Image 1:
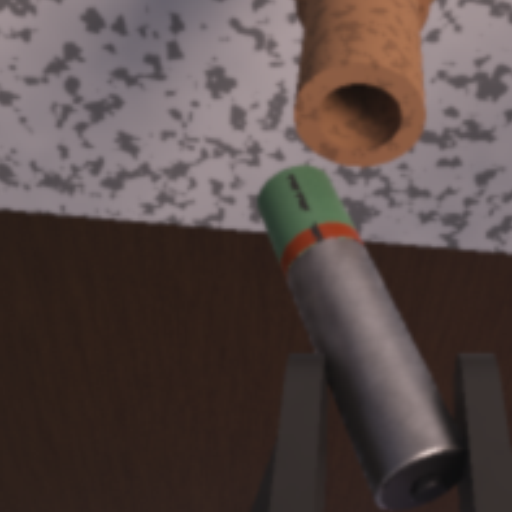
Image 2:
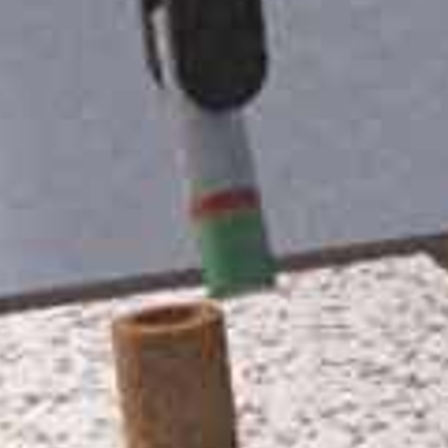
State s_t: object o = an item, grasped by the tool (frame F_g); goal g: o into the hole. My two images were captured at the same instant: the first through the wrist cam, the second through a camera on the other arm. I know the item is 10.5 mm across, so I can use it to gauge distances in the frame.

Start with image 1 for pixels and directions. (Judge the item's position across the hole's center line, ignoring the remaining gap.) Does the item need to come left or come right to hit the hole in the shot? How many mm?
Right, 8 mm
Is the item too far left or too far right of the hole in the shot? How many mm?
Left, 8 mm
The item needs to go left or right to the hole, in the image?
Right
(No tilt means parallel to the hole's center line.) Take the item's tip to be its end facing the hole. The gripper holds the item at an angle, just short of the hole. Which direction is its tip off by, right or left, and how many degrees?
Left, 21 degrees
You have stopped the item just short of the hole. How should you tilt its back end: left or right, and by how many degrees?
Left, 21°
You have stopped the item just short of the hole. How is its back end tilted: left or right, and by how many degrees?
Right, 21°
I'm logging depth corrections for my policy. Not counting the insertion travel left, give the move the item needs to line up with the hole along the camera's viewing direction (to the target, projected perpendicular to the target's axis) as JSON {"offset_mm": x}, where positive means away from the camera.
{"offset_mm": -11}
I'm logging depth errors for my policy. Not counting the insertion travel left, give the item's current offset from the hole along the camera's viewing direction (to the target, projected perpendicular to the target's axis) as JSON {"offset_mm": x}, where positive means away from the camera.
{"offset_mm": 11}
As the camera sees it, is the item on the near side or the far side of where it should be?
the far side
